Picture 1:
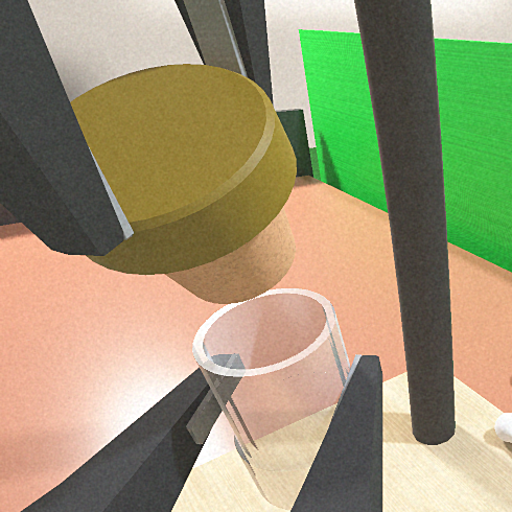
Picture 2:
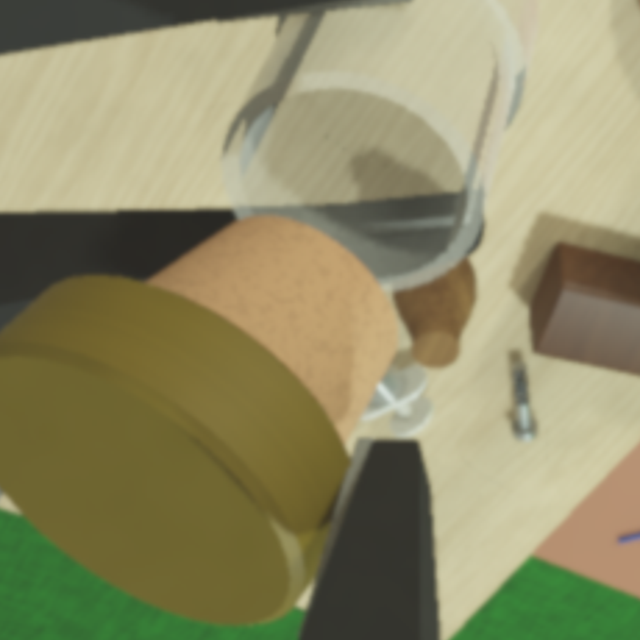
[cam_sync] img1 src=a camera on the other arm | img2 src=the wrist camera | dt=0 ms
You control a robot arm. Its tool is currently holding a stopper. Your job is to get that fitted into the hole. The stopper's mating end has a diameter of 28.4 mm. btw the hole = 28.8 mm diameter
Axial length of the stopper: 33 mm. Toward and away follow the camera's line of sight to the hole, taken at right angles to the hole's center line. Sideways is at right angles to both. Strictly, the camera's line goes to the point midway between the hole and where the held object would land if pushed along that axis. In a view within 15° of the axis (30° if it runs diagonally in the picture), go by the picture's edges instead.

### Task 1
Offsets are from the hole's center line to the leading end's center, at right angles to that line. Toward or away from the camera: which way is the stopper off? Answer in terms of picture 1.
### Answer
Toward the camera
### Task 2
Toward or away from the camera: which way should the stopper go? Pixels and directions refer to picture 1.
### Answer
Away from the camera
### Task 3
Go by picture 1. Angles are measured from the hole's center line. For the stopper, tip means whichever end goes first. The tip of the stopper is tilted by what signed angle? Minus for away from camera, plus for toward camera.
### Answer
-18°
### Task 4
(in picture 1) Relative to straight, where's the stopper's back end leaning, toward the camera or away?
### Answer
It's leaning toward the camera.
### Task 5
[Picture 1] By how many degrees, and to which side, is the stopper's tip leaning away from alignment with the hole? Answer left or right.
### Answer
10 degrees, right
